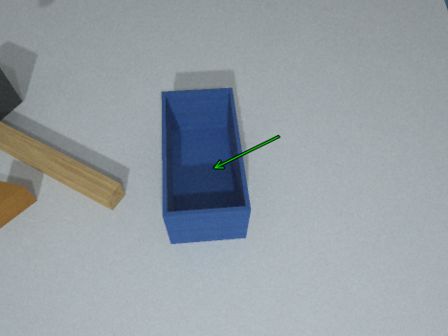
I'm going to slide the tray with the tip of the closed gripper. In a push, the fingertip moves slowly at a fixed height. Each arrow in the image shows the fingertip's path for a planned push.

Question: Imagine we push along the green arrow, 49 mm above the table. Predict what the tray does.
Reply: It slides, and turns clockwise by about 25° (seen from above).
